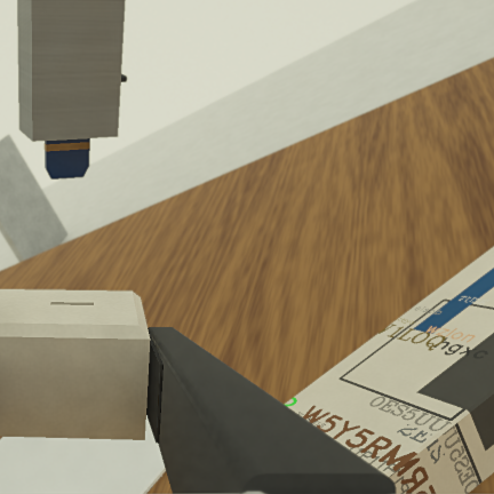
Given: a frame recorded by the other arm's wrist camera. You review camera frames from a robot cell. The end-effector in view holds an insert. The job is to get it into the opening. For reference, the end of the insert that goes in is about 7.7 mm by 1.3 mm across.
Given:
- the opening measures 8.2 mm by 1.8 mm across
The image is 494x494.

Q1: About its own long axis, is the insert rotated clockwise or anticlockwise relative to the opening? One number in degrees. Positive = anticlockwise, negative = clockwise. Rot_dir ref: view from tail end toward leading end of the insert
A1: 19.2
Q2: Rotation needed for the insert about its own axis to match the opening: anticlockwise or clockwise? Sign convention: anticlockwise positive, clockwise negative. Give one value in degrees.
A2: -19.2
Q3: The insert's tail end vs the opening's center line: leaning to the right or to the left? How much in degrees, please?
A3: 0.8 deg right
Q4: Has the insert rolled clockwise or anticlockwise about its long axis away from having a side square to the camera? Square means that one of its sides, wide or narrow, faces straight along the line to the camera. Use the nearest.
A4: Anticlockwise
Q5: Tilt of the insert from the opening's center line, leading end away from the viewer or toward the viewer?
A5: Away
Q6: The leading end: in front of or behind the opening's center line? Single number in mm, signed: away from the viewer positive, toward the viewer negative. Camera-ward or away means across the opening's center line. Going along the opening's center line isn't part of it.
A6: -4.5
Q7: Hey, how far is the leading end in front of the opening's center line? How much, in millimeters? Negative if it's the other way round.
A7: 4.5
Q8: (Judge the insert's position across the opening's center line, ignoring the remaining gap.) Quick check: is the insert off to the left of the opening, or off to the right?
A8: It's off to the left.
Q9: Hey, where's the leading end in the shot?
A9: (66, 177)
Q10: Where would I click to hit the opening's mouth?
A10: (72, 303)
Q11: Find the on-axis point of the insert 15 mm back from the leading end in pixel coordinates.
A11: (68, 86)
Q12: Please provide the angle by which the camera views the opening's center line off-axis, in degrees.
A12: 72.8
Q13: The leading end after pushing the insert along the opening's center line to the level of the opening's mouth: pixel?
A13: (66, 310)
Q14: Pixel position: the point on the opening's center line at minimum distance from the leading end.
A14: (73, 174)
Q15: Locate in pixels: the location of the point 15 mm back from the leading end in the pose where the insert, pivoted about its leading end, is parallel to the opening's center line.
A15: (67, 85)
